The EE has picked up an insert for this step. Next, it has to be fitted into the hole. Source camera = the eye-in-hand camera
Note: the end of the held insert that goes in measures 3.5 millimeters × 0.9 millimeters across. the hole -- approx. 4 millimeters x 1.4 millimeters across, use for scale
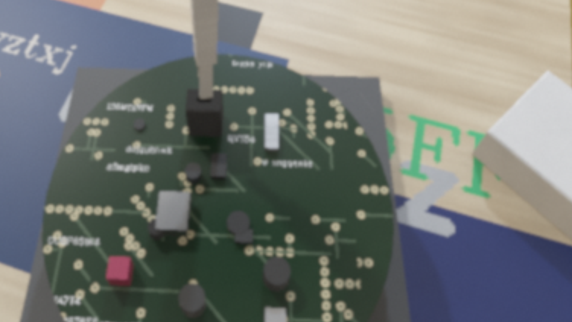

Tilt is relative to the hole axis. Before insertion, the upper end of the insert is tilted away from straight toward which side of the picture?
Right
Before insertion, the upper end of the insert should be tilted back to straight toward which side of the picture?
Left
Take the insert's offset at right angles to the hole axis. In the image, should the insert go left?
Yes
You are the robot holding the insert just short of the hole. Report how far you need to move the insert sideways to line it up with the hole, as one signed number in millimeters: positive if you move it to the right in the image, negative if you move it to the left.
-1 mm
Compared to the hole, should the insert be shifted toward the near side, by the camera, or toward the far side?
Toward the far side, 1 mm.
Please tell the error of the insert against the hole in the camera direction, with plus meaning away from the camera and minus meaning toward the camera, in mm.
-1 mm
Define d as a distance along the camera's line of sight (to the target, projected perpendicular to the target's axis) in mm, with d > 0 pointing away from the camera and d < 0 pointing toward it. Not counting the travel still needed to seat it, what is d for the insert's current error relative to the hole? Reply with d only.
-1
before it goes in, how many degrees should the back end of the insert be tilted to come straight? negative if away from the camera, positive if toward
+12°
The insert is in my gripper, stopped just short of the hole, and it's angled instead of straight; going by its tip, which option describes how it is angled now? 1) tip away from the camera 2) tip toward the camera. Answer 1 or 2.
2
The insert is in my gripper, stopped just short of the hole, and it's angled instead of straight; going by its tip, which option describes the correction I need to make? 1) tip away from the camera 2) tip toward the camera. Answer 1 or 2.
1
